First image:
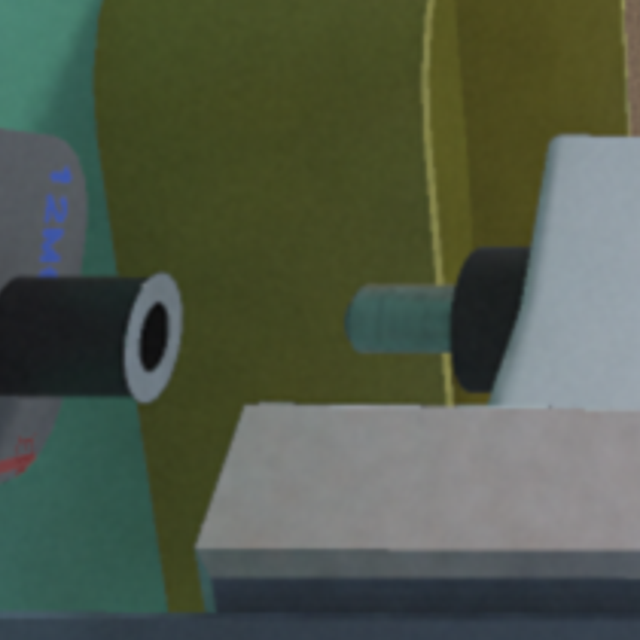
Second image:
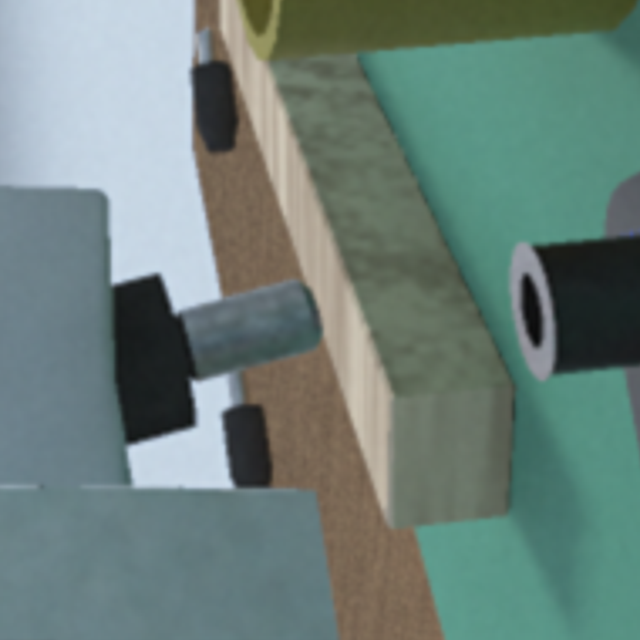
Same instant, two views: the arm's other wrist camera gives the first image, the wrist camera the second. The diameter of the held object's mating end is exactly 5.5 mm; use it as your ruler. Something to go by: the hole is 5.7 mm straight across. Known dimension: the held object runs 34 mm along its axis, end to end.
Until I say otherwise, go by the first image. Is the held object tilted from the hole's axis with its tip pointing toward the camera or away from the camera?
Away

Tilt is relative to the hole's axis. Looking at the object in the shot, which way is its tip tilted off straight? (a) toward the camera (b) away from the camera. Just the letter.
b

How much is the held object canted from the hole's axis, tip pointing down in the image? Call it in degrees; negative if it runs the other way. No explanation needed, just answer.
0

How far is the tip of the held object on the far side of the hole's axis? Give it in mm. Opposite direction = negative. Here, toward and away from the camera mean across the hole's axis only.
+1.6

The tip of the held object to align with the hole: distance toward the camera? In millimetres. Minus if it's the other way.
+1.6

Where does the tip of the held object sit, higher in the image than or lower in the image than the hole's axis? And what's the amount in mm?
Higher, 1.6 mm
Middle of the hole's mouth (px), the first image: (153, 337)
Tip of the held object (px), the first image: (355, 319)
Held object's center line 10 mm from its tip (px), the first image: (466, 319)
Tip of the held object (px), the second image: (315, 311)
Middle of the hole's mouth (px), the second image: (532, 310)
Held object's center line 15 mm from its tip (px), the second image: (126, 362)
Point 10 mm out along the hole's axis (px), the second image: (404, 323)
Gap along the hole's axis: 16.5 mm
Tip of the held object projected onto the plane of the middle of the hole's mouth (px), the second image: (522, 290)
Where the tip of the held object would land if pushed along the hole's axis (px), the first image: (164, 317)

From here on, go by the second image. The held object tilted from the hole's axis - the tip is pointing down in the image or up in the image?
Up

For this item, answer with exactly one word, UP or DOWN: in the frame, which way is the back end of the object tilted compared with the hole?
DOWN
